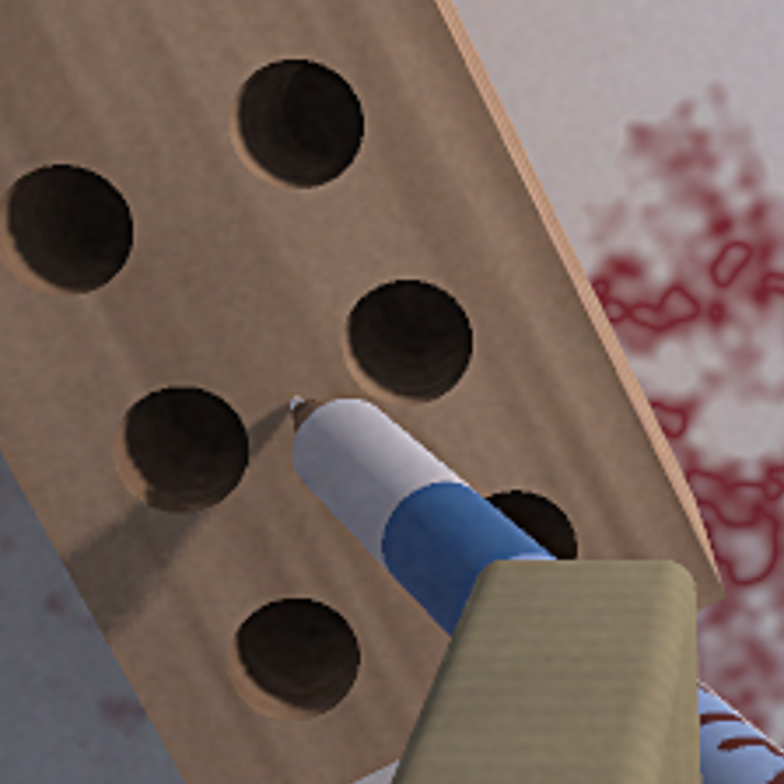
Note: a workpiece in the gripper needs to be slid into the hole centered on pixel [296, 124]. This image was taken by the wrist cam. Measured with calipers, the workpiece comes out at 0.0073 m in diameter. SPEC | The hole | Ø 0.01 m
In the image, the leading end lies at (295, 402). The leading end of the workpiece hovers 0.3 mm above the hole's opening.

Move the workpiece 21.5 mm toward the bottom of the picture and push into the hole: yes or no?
No. That move goes the wrong way. Swing the workpiece's rear end 23 degrees to the left and 6 degrees toward the top of the picture, pivoting on its leading end. Shift the workpiece 21.5 mm toward the top of the picture. Then push it straight in.
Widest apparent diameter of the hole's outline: 136 px
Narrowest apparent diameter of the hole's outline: 129 px
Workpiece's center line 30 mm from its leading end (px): (431, 530)
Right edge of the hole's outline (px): (364, 124)
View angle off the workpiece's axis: 23 degrees
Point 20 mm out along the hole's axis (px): (257, 141)
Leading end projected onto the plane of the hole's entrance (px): (296, 401)
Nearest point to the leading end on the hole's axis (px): (296, 124)
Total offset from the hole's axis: 21.5 mm
